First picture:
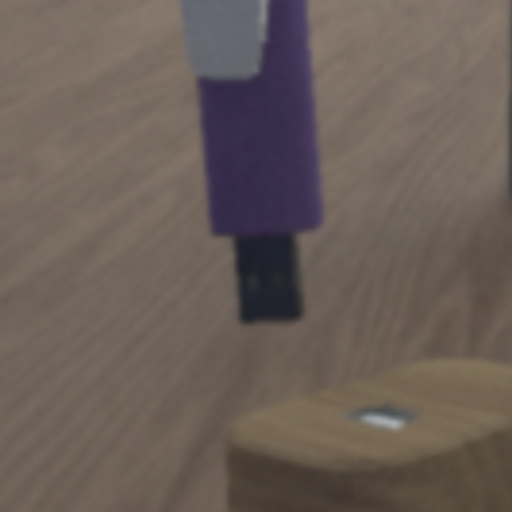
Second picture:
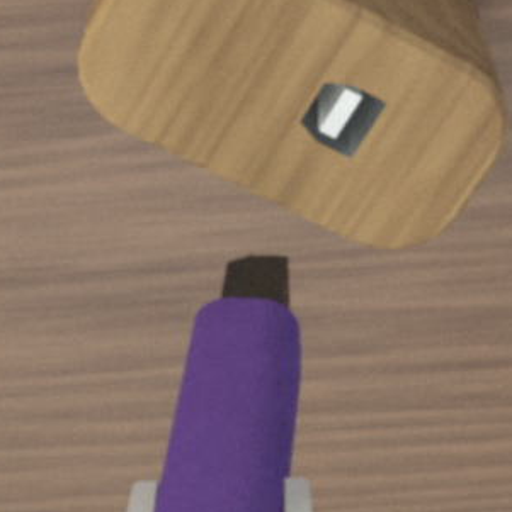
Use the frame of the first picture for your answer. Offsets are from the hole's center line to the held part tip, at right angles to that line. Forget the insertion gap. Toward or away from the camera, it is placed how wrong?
Too far away from the camera
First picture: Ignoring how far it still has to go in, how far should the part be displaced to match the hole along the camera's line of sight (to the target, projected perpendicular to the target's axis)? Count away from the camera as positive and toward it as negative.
-13 mm
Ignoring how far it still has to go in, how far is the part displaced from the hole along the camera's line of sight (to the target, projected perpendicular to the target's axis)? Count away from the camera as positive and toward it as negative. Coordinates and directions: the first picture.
+13 mm
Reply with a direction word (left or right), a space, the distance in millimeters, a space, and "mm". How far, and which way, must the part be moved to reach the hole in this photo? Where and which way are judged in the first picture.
right 15 mm
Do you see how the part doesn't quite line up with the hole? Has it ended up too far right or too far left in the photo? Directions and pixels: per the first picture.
It's ended up too far left.
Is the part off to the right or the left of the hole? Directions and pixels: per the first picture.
It's off to the left.
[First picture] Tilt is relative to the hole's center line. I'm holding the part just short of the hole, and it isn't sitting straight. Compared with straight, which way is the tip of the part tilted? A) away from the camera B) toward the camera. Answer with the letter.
B
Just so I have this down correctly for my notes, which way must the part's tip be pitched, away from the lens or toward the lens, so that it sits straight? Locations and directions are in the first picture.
Away
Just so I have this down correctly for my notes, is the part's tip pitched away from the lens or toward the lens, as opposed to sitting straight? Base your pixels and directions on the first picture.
Toward
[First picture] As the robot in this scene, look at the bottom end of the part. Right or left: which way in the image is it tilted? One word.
right
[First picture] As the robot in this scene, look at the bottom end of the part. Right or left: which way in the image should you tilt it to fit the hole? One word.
left
